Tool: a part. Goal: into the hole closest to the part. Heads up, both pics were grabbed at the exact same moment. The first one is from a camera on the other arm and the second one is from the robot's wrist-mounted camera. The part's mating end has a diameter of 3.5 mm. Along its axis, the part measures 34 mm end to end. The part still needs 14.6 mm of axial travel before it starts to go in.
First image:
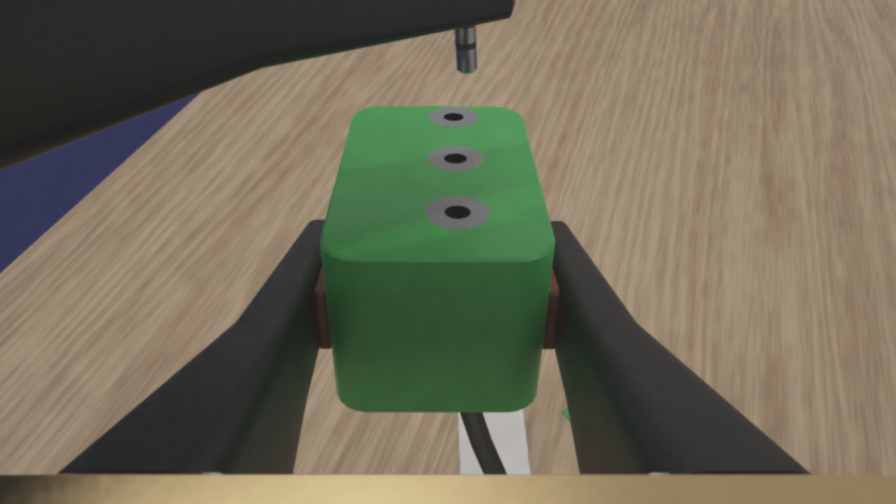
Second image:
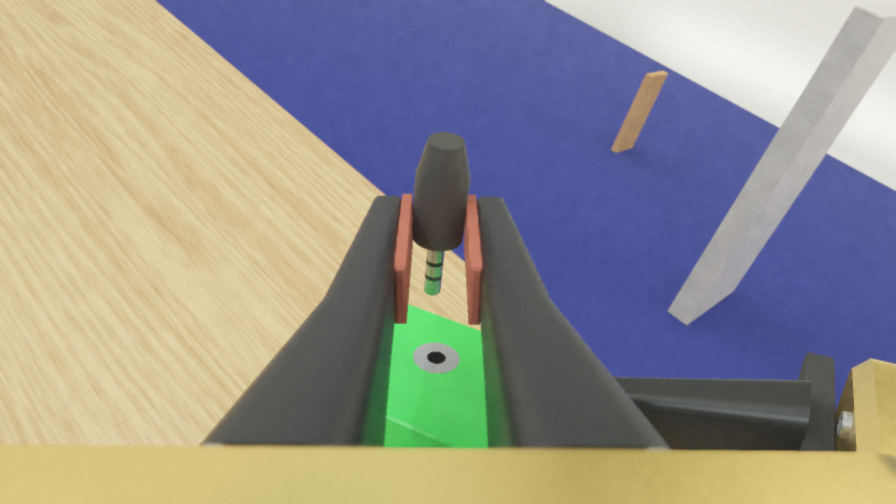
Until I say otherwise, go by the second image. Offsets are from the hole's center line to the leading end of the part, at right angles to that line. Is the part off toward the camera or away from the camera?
away from the camera
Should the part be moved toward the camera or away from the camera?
toward the camera
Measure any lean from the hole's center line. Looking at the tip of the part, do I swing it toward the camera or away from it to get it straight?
Toward
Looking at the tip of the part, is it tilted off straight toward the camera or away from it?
Away
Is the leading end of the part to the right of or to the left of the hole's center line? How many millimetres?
Left, 2.4 mm
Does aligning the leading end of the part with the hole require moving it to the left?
No
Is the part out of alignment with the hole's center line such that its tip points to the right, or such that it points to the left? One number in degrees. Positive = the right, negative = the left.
0
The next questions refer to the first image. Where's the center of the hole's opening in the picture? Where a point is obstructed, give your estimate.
(455, 158)
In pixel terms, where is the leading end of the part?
(467, 71)
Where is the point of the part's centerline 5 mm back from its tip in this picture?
(465, 41)
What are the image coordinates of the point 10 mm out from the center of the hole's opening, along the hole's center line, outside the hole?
(456, 104)
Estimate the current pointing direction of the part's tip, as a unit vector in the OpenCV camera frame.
[0.07, 0.81, 0.59]
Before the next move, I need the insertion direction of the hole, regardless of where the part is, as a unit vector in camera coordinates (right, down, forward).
[-0.01, 0.83, 0.56]
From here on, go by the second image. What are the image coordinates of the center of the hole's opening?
(436, 357)
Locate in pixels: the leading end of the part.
(431, 292)
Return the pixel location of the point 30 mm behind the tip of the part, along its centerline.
(444, 162)
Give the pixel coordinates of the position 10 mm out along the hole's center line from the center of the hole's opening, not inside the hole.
(440, 320)
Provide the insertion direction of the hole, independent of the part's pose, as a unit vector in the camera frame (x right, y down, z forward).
[-0.09, 0.85, 0.52]
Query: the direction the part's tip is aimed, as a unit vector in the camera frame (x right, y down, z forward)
[-0.09, 0.80, 0.59]
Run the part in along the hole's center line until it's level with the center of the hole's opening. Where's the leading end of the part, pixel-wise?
(426, 347)
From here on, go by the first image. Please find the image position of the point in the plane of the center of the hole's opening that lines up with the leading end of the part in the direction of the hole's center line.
(464, 150)
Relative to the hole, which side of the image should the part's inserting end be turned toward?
Left
